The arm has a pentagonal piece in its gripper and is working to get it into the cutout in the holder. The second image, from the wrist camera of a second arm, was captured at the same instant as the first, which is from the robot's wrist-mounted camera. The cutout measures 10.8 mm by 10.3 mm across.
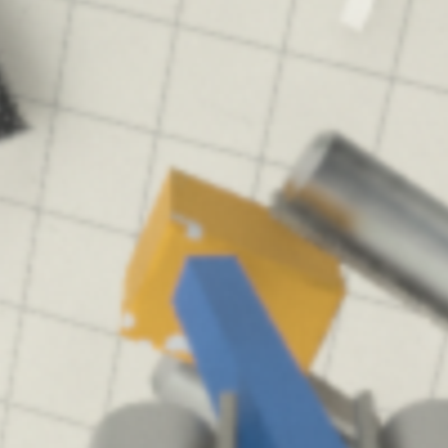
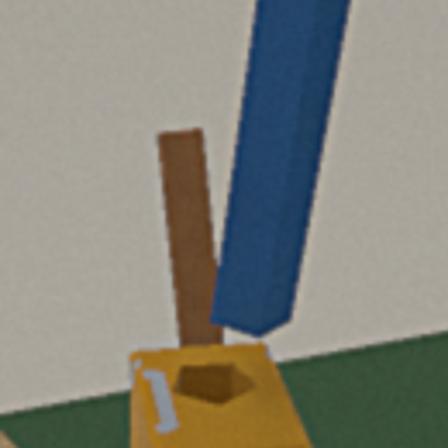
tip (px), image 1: (210,288)
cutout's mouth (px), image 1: (213,307)
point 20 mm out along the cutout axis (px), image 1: (217,360)
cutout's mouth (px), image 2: (212,382)
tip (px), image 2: (247,315)
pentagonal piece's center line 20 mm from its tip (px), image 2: (271,165)
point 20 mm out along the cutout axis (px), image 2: (215,233)
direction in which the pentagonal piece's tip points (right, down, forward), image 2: [-0.13, 0.81, 0.57]
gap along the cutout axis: 0.8 cm
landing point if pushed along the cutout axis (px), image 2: (245,369)
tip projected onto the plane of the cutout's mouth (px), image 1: (209,270)

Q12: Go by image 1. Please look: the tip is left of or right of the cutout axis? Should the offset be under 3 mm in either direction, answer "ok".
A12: ok

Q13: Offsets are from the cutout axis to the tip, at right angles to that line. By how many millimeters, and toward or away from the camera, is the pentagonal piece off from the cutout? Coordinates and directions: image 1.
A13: 5 mm toward the camera.

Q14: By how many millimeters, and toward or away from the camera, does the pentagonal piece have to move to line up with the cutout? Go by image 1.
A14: 5 mm away from the camera.

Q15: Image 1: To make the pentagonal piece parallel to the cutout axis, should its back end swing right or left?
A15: left

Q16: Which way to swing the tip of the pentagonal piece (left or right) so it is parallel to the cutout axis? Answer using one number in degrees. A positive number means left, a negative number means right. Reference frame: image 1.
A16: -6

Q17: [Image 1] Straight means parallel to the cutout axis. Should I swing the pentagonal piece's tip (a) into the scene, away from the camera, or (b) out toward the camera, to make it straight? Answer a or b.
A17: b

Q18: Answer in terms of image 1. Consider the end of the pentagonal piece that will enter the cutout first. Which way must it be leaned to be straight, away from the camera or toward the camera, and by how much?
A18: Toward the camera, 3°
